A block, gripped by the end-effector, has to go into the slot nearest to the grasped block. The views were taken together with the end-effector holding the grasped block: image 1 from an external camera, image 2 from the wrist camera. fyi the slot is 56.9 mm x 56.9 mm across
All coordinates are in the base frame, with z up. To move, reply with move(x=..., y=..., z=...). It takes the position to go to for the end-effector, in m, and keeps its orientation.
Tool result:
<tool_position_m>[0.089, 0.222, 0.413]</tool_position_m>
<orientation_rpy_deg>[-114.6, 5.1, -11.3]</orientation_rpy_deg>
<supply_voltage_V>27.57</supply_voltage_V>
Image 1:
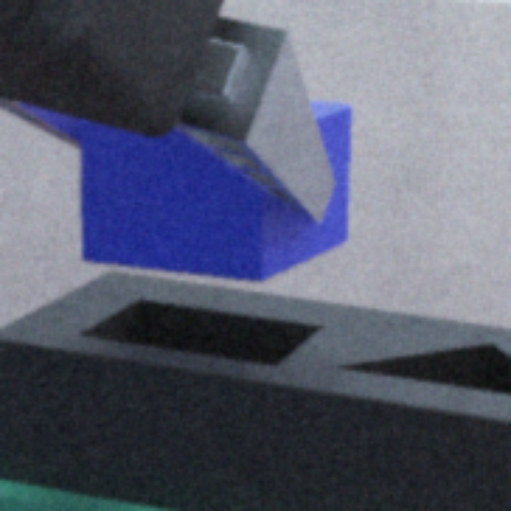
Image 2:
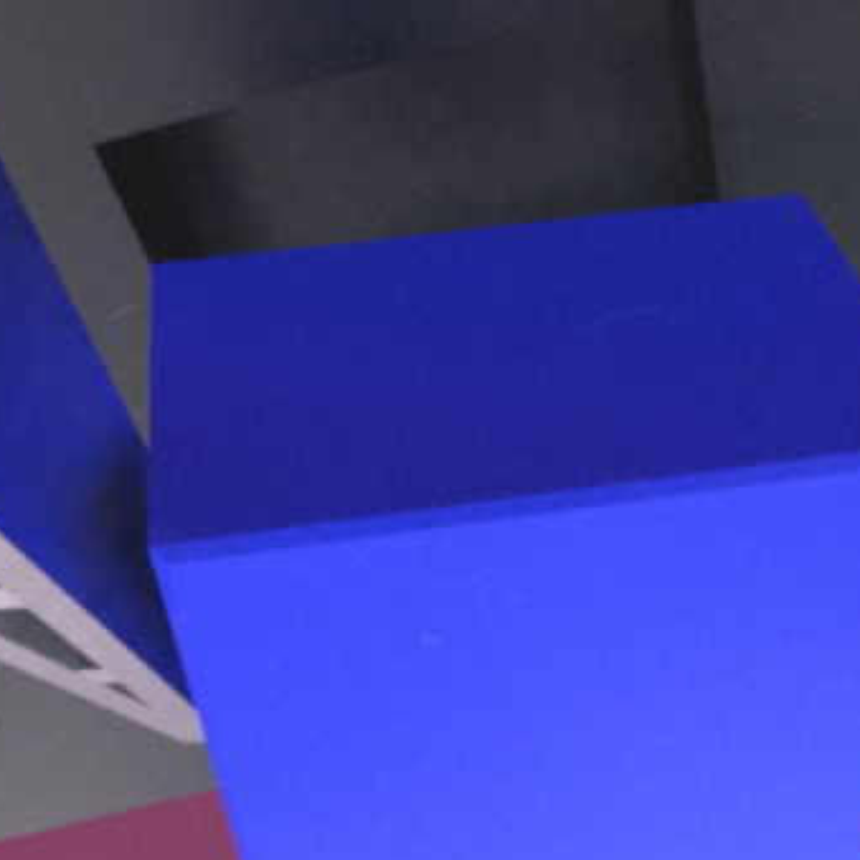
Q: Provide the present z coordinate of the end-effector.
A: 0.413
